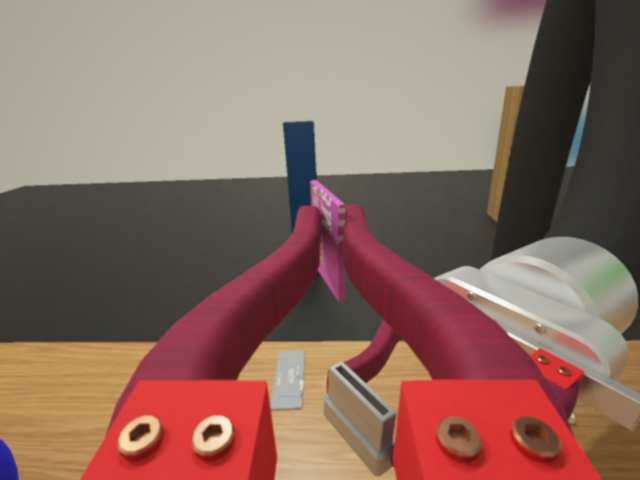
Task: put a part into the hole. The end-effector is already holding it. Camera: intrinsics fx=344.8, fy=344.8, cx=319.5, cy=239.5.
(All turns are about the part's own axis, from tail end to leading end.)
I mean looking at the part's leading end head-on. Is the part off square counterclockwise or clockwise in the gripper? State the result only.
clockwise
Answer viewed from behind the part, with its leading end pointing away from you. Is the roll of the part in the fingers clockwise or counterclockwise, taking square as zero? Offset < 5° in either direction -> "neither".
counterclockwise
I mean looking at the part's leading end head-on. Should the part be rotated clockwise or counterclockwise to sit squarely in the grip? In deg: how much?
20.4° counterclockwise
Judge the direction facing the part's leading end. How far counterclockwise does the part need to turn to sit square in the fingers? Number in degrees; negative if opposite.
20.4
